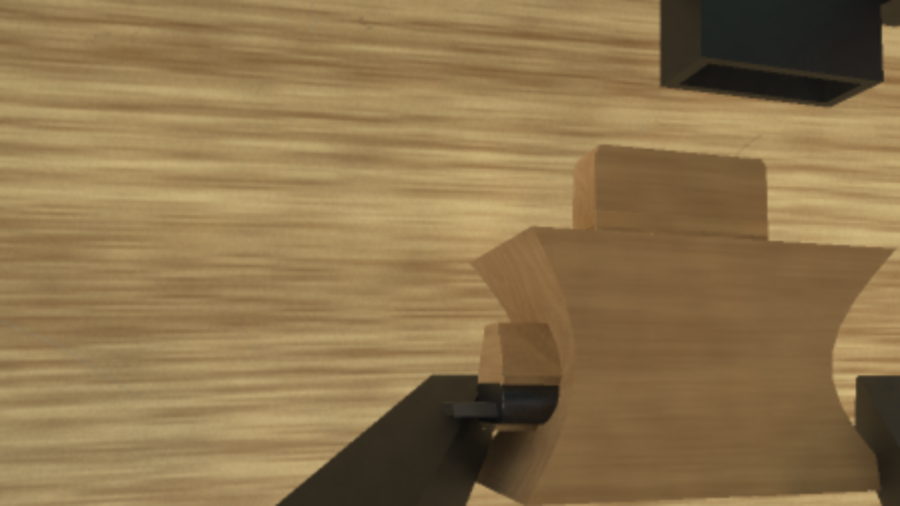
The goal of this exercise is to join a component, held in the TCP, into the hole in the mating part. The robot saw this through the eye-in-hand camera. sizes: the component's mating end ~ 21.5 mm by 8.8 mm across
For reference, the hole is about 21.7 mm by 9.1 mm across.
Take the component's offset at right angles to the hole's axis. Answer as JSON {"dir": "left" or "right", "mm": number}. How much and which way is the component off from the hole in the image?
{"dir": "left", "mm": 13}

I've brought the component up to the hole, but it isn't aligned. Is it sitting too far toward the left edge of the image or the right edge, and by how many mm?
The left edge, 13 mm

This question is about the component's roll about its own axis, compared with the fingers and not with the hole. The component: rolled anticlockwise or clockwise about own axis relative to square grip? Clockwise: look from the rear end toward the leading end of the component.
Clockwise

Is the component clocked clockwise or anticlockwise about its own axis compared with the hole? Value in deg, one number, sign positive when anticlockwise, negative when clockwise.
+1

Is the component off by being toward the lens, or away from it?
Toward the lens, 6 mm.
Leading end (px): (669, 159)
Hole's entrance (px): (770, 84)
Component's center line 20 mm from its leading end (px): (670, 326)
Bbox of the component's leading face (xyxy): [578, 143, 762, 172]
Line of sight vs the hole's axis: 73 deg
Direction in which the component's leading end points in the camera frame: [0.00, -0.99, 0.16]
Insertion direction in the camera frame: [0.00, -0.99, 0.16]
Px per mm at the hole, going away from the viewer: 2.4
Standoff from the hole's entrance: 11 mm
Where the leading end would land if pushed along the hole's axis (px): (669, 70)
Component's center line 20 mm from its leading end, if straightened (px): (670, 326)
